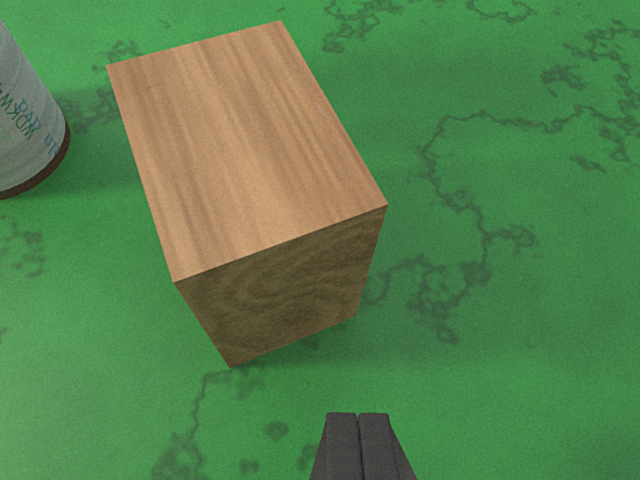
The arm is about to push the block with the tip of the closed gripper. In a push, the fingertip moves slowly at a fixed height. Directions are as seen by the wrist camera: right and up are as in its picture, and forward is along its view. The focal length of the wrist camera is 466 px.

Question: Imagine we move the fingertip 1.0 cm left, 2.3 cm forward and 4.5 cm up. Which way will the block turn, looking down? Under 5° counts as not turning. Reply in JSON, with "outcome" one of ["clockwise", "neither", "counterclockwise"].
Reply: {"outcome": "counterclockwise"}
